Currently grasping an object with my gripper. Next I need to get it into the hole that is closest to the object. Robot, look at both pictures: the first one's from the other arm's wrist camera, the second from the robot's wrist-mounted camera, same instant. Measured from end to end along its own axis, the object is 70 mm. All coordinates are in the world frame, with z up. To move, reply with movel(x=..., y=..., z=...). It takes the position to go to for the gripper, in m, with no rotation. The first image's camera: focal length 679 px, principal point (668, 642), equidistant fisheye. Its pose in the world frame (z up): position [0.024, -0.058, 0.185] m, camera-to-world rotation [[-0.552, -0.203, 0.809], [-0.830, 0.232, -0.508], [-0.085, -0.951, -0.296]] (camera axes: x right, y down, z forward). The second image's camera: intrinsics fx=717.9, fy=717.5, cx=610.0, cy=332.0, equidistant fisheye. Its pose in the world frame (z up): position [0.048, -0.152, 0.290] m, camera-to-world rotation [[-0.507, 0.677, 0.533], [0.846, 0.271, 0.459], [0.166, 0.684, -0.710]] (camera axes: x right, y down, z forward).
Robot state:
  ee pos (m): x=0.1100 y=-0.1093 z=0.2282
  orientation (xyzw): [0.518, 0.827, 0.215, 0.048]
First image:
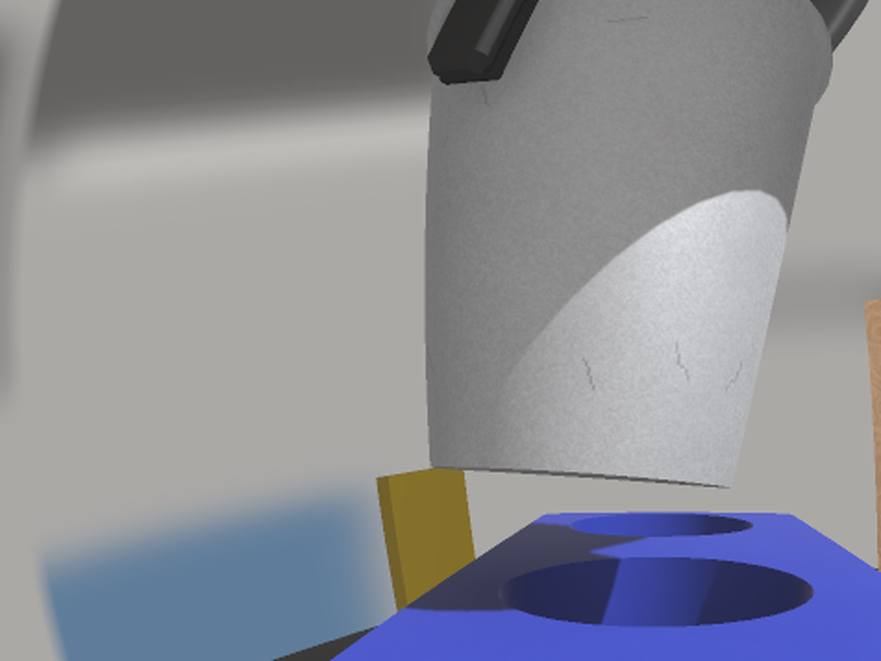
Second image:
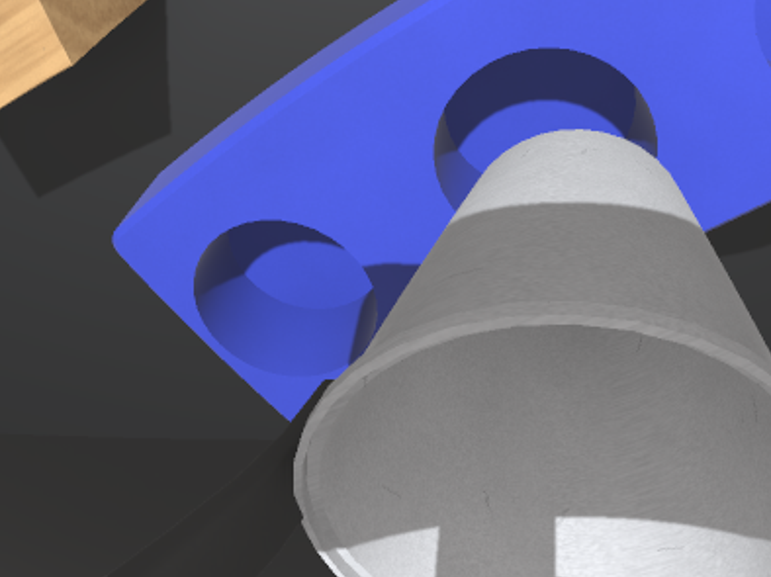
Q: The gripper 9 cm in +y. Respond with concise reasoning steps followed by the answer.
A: Now at x=0.1100 y=-0.1093 z=0.2282
Move by x=0.0000 y=0.0900 z=0.0000
x: 0.1100 + 0.0000 = 0.1100
y: -0.1093 + 0.0900 = -0.0193
z: 0.2282 + 0.0000 = 0.2282
So: movel(x=0.1100, y=-0.0193, z=0.2282)
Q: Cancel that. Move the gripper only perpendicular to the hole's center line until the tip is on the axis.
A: movel(x=0.1041, y=-0.1178, z=0.2273)
